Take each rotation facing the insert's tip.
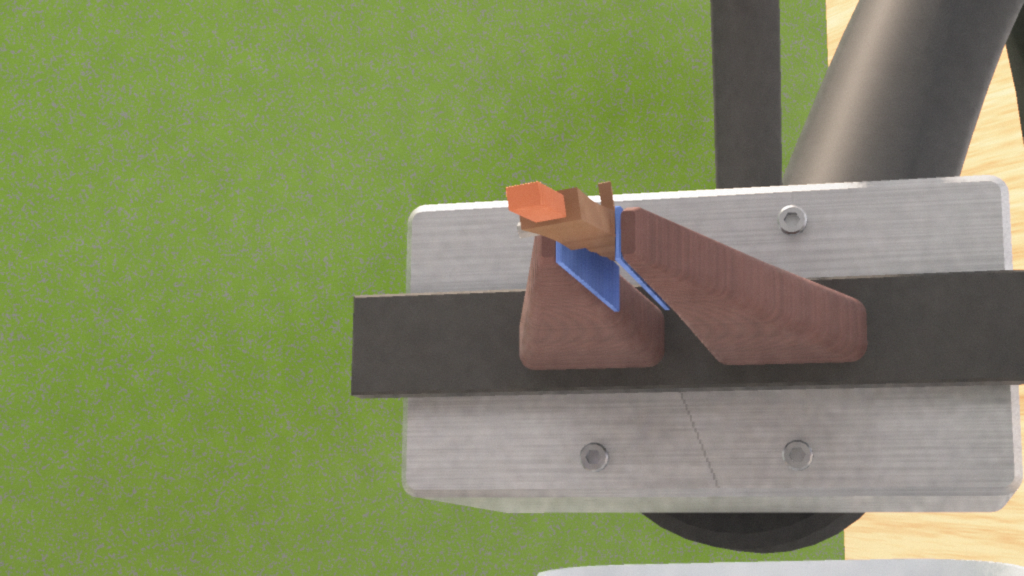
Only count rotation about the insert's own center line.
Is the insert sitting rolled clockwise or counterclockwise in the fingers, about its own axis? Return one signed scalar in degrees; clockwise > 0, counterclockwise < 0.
-7
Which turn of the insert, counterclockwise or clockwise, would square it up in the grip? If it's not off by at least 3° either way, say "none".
clockwise
